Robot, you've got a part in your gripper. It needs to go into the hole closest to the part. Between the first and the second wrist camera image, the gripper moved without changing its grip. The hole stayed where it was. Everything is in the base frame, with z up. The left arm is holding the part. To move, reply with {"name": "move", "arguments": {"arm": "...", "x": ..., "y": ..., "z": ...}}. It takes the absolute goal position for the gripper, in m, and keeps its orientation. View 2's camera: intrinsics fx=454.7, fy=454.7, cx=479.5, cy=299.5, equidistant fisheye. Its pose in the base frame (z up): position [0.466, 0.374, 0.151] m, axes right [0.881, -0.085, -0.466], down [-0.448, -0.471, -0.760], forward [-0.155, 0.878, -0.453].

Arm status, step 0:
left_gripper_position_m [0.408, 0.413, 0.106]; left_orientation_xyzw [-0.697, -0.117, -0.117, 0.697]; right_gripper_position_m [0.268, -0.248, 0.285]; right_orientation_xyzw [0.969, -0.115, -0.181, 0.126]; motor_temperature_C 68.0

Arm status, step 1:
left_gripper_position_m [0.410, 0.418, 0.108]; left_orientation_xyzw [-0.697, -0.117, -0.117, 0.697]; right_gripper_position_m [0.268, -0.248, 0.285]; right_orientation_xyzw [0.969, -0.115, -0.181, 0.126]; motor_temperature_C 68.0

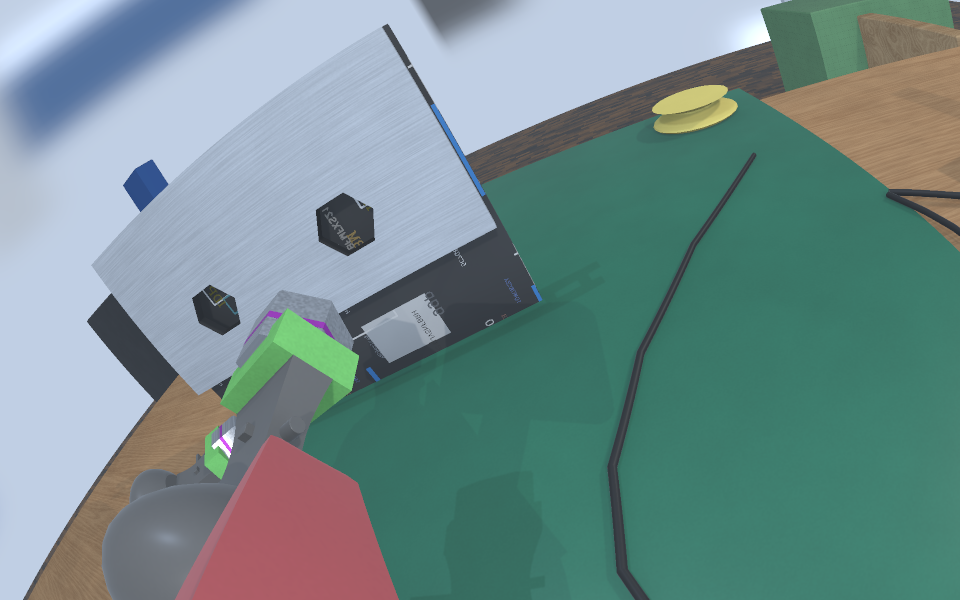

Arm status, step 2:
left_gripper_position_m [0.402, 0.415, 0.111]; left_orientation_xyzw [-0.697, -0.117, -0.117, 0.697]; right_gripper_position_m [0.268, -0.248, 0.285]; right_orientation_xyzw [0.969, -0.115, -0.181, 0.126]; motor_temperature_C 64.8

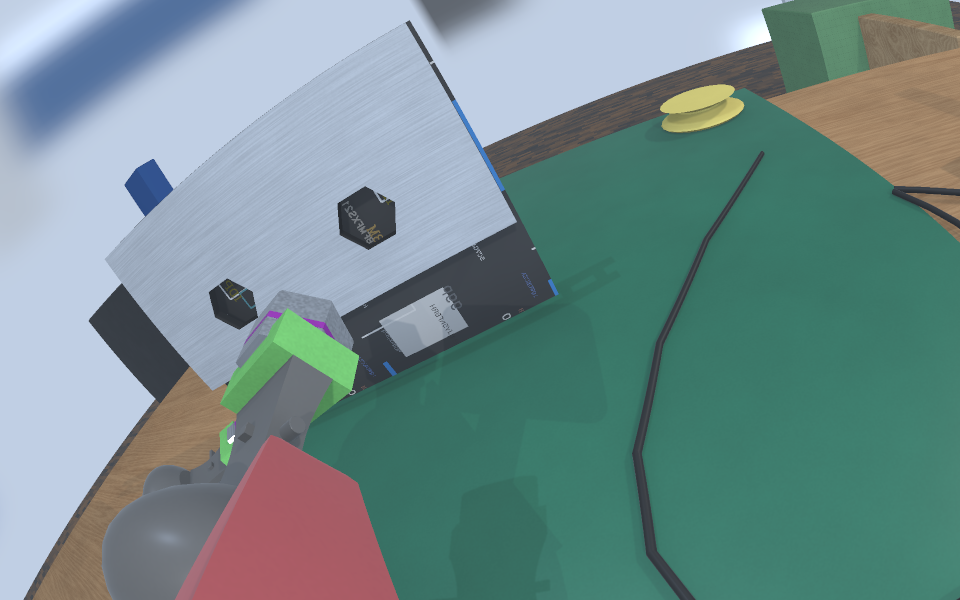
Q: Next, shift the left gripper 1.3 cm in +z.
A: {"name": "move", "arguments": {"arm": "left", "x": 0.402, "y": 0.415, "z": 0.124}}
